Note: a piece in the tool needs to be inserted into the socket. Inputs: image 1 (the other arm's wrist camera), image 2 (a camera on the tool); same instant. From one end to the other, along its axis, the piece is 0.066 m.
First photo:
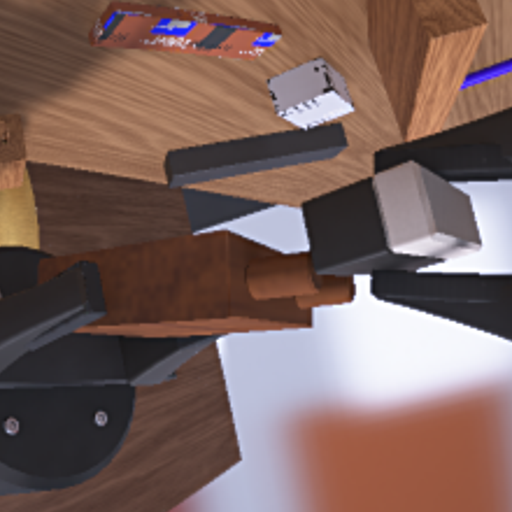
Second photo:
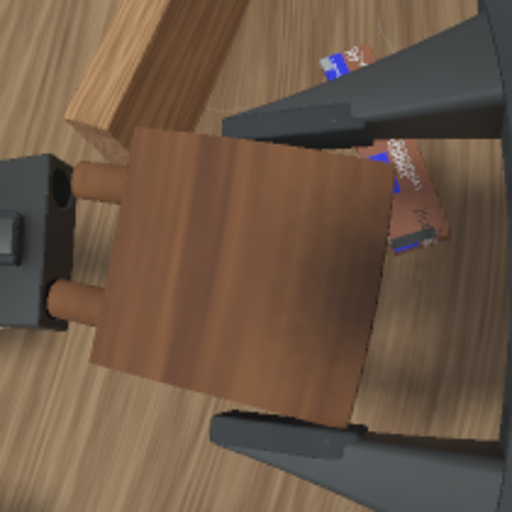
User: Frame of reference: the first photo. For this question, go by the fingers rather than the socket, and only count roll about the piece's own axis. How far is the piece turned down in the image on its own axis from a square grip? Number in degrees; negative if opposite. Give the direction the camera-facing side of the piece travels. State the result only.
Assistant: -1

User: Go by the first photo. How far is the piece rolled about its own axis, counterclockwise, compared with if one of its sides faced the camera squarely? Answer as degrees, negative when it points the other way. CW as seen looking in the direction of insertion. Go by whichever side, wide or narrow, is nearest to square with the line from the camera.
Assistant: 8

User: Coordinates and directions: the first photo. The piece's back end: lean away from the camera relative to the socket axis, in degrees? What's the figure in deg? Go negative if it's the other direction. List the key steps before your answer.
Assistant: Tip at (336, 279)
50 mm back along its center line: (147, 299)
If it were straight, that would be at (171, 322)
The difference has a component of 20.9 px closer to the camera
At about 2.63 px/mm, that's 20.9 / 2.63 = 7.9 mm
Its back end leans asin(7.9 / 50) = 9° that way, so its tip points farther from the camera
Answer: -9

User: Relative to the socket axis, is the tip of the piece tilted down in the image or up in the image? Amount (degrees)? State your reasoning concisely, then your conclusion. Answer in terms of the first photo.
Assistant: Tip at (336, 279)
50 mm back along its center line: (147, 299)
If it were straight, that would be at (171, 322)
The difference has a component of 28.3 px up in the image
At about 3.78 px/mm, that's 28.3 / 3.78 = 7.5 mm
Its back end leans asin(7.5 / 50) = 9° that way, so its tip points down in the image
Answer: down, 9°

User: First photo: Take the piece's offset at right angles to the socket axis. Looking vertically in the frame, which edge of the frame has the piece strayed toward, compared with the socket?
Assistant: The bottom edge

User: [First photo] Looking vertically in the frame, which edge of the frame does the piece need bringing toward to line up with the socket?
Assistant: The top edge

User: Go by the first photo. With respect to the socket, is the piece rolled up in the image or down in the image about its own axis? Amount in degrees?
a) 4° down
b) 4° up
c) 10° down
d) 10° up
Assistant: b

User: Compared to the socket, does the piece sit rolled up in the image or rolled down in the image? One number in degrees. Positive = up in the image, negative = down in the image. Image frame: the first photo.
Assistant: 4
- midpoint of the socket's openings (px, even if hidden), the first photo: (352, 244)
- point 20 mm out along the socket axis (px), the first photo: (277, 268)
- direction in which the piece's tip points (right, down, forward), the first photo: [0.80, -0.14, -0.58]
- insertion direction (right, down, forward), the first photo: [0.67, -0.28, -0.69]
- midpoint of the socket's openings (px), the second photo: (60, 242)
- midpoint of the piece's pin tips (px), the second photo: (67, 238)
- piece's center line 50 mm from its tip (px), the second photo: (296, 282)
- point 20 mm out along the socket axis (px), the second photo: (139, 239)
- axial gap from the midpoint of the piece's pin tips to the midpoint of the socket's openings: 5.4 mm
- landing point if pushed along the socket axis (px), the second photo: (46, 239)
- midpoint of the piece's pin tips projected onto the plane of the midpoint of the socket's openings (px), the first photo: (358, 272)

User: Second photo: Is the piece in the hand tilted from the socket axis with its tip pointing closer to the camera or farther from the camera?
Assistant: closer

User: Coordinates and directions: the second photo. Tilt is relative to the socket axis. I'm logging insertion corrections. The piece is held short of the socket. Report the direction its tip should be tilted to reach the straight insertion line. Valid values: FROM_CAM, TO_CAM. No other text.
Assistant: FROM_CAM

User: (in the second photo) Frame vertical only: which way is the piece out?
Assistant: Toward the top

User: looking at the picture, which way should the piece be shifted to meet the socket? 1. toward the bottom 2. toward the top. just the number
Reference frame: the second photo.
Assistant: 1

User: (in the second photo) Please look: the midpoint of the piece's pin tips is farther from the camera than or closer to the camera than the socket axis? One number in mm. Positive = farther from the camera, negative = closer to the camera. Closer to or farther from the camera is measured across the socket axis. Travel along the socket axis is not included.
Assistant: -6.1

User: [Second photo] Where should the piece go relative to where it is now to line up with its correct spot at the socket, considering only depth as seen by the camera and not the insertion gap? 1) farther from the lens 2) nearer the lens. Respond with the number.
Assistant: 1
